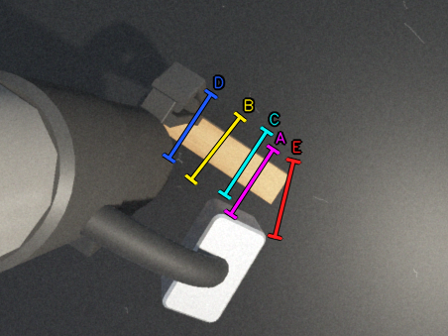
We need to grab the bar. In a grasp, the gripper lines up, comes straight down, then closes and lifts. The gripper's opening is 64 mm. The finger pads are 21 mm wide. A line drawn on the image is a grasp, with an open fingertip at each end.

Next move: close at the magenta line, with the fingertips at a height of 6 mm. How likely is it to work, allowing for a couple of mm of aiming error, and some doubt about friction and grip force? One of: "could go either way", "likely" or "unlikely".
likely
